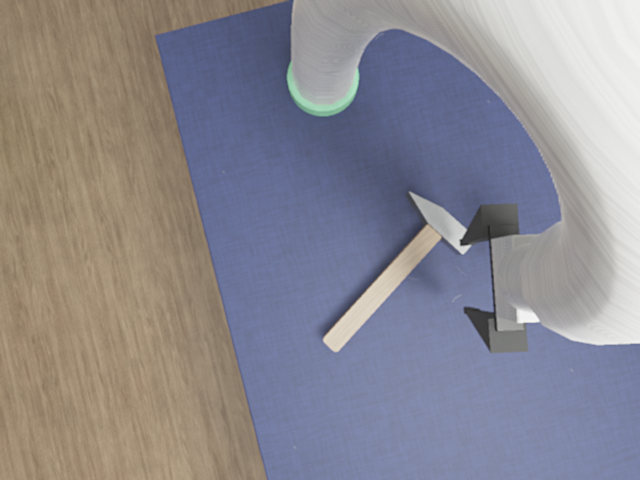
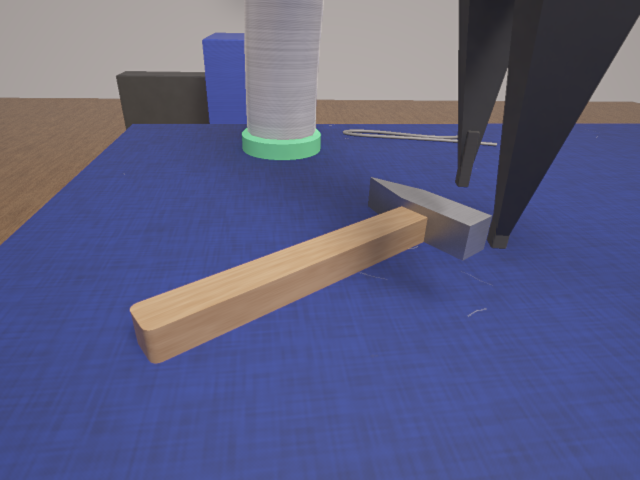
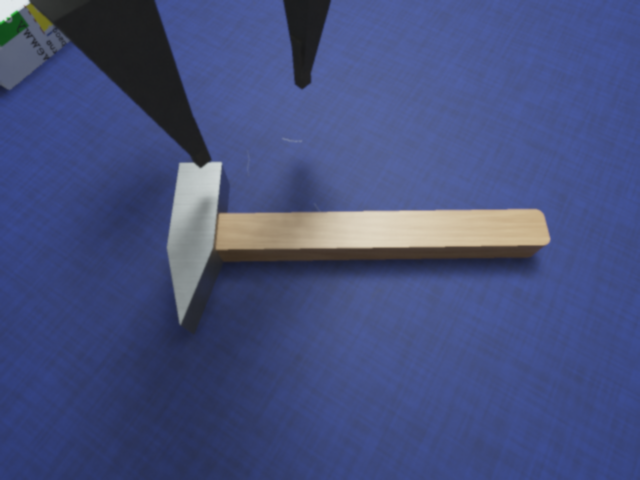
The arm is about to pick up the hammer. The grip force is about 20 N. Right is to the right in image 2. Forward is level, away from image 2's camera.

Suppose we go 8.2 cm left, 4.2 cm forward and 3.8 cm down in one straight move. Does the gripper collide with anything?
Yes
